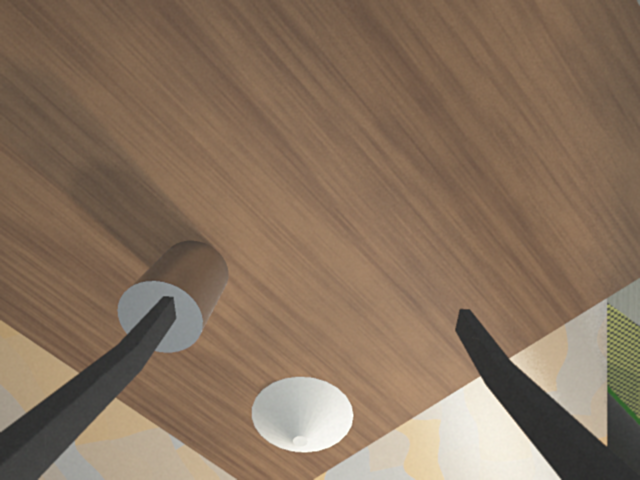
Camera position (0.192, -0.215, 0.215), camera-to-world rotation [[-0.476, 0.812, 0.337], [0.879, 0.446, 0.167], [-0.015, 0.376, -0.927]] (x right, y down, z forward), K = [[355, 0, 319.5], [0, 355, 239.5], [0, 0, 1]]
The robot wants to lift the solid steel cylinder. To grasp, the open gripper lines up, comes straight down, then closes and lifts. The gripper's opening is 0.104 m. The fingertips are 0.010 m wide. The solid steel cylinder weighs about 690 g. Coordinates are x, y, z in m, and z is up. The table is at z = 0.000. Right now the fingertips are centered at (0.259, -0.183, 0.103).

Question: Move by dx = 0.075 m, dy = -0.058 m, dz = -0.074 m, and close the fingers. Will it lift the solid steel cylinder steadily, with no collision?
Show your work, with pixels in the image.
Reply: Open fingertips: (90, 293) and (262, 301)
Their height above the table: 0.030 m
Way in: clear.
The fingers overlap it by 0.025 m from their tips.
Width at the pads: 0.044 m
Once gripped, the pads press on it head-on.
Weight: about 690 g
Center of mass: (180, 292), 0.002 m horizontally from the middle of where it's gripped
The pads can hold that.
Answer: Yes

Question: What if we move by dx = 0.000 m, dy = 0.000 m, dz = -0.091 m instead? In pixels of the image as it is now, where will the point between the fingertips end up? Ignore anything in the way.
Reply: (319, 228)

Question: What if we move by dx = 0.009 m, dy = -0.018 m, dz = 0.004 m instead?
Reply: (259, 317)
